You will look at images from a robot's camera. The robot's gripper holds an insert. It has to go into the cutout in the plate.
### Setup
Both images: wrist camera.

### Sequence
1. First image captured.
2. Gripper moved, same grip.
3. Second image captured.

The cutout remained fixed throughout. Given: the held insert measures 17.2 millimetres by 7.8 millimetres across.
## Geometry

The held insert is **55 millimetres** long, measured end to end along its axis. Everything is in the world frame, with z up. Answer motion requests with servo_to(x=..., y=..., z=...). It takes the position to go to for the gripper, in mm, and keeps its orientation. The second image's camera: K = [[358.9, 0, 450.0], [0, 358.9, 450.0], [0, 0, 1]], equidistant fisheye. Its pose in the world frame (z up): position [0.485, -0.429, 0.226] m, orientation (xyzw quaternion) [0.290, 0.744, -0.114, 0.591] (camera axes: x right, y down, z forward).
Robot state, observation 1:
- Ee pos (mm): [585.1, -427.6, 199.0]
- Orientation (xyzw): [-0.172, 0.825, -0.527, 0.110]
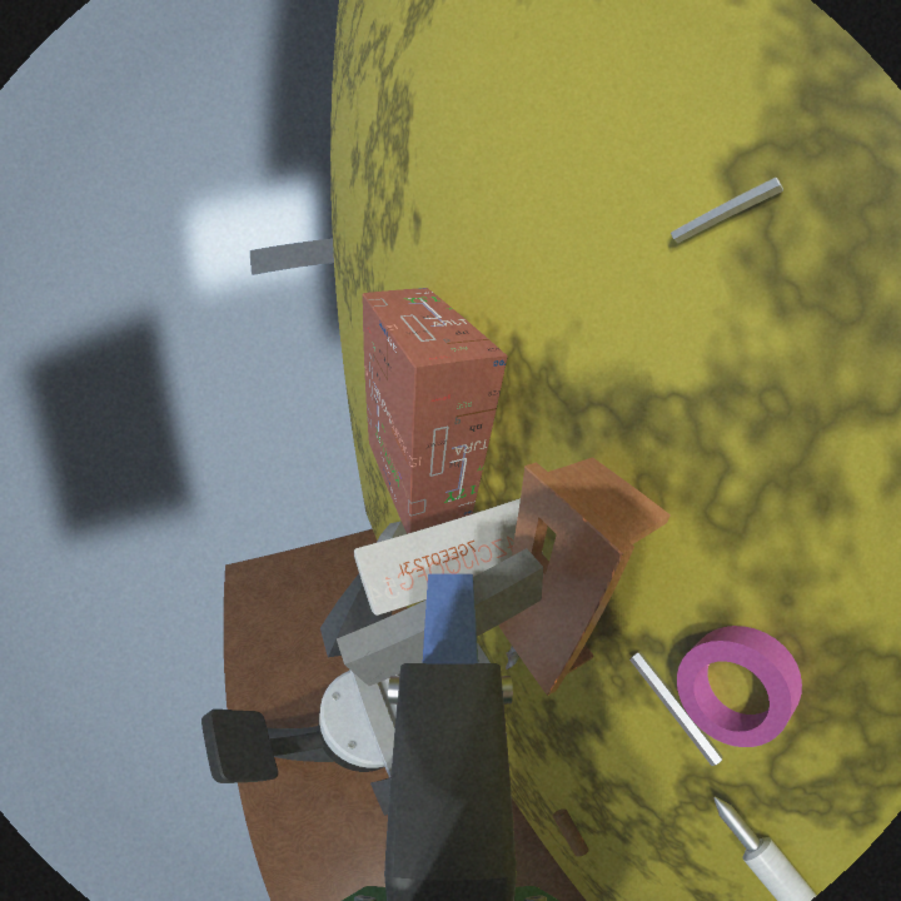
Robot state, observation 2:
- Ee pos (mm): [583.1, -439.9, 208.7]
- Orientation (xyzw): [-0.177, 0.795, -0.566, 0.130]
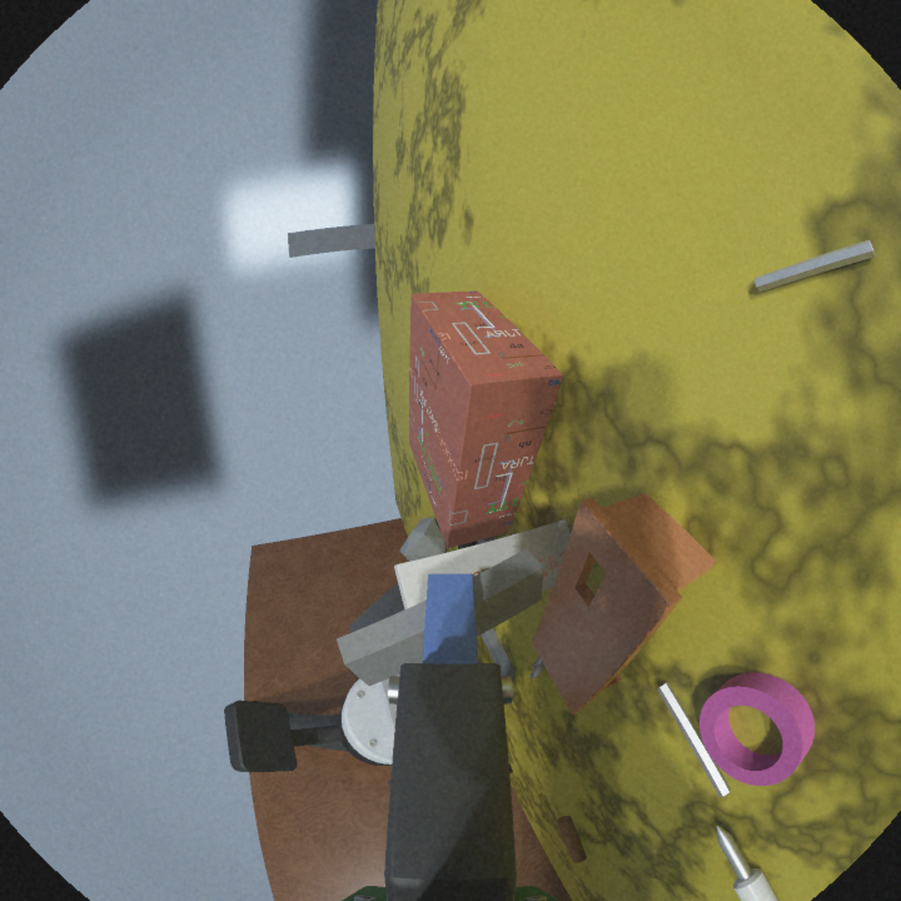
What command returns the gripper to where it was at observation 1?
servo_to(x=585.1, y=-427.6, z=199.0)
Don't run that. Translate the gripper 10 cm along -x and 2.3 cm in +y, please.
servo_to(x=483.1, y=-416.9, z=208.7)
